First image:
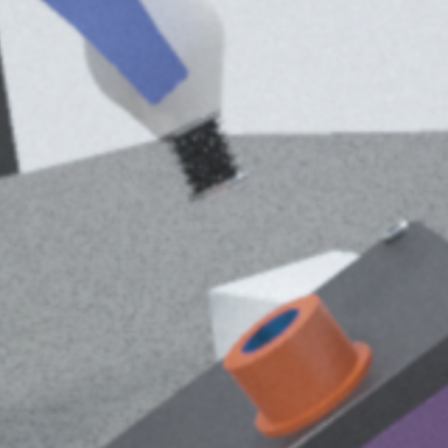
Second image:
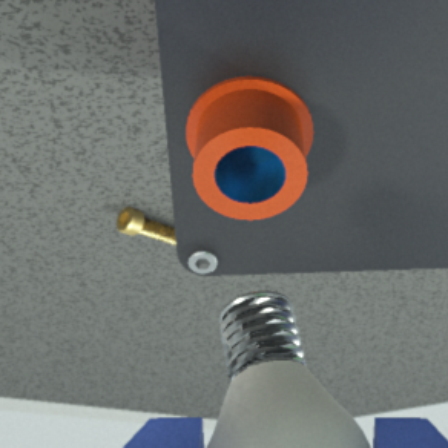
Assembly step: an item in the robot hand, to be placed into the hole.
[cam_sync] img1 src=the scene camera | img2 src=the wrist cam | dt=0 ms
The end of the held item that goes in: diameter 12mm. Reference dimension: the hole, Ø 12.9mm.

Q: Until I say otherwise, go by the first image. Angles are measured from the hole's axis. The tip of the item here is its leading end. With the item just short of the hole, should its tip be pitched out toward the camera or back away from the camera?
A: Back away from the camera

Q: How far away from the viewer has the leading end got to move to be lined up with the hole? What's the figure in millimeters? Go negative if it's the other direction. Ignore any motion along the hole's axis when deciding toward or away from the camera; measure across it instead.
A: -0.4

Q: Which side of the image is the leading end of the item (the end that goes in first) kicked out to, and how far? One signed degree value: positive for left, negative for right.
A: 13°

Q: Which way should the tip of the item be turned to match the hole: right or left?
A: Right

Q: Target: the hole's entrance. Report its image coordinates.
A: [270, 330]

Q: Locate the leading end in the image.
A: [219, 190]

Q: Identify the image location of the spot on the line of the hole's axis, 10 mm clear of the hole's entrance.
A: [237, 286]

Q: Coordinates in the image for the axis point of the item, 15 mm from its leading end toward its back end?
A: [182, 107]

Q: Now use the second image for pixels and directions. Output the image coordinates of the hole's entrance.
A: [250, 175]

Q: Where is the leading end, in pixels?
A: [255, 310]

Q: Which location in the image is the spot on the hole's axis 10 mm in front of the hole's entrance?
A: [250, 211]

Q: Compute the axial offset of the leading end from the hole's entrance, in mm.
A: 25.3 mm

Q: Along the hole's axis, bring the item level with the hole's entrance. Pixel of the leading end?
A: [254, 207]

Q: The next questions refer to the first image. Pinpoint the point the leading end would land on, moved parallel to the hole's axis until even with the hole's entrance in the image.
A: [303, 304]
